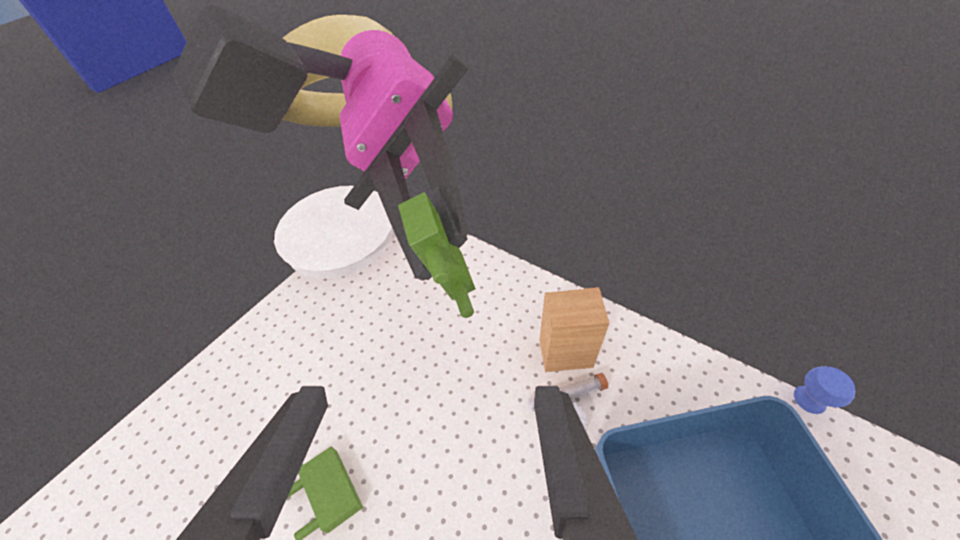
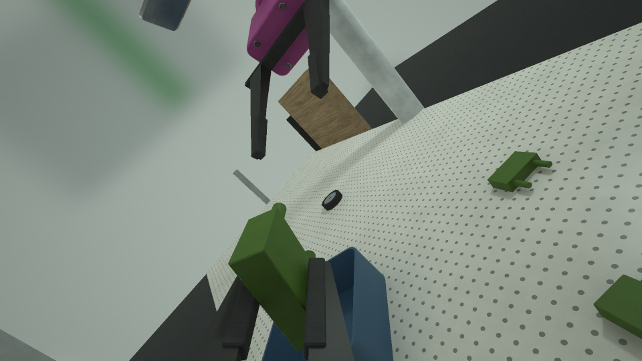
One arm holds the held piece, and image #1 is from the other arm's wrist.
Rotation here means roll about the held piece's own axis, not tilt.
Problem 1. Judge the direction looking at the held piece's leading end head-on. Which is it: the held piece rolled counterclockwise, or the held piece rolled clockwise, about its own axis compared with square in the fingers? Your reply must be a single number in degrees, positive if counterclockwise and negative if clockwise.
-26.3

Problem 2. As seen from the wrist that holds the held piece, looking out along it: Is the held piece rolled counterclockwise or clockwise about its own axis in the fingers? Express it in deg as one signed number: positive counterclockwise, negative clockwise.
+26.3
